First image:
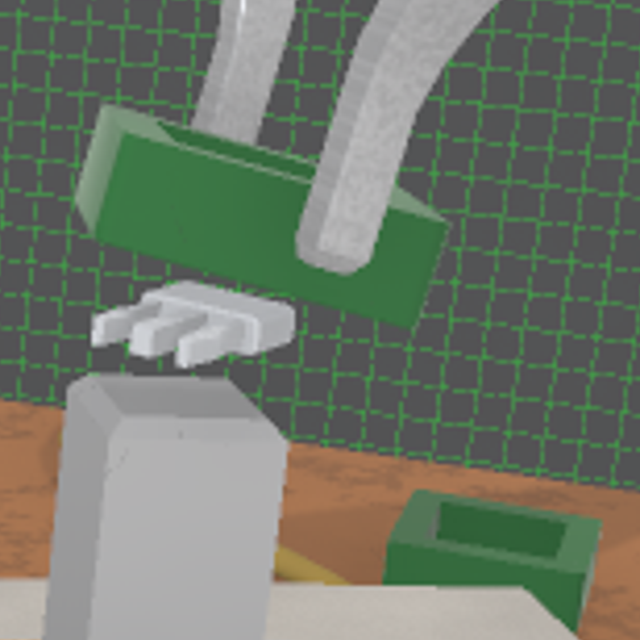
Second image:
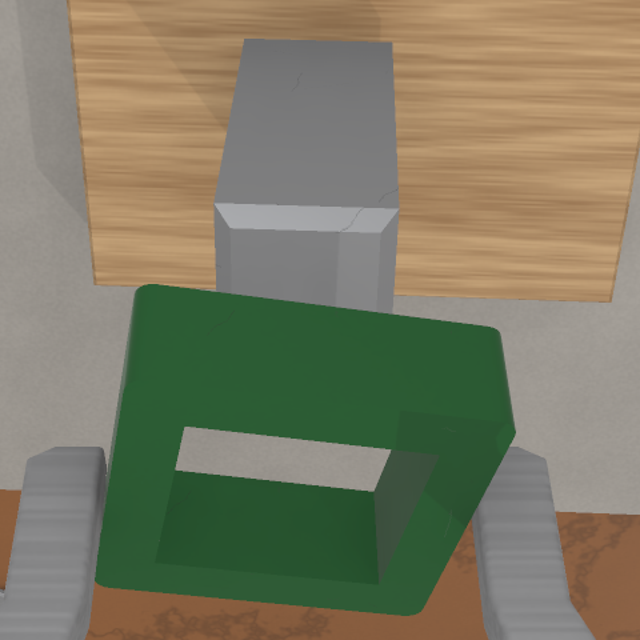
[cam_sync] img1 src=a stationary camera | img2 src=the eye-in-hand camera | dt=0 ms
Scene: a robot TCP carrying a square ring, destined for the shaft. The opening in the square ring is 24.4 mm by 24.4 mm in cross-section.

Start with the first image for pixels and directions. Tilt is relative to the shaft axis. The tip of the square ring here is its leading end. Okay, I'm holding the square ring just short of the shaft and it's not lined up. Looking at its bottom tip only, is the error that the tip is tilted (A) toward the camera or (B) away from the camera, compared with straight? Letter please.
A
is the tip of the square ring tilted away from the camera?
no
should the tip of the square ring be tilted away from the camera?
yes
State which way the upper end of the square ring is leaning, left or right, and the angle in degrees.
Right, 10 degrees
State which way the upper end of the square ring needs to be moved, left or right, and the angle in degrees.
Left, 10 degrees
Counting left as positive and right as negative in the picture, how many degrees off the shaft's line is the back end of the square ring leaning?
-10°
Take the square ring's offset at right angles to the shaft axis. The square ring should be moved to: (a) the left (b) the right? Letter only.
a
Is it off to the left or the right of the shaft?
right
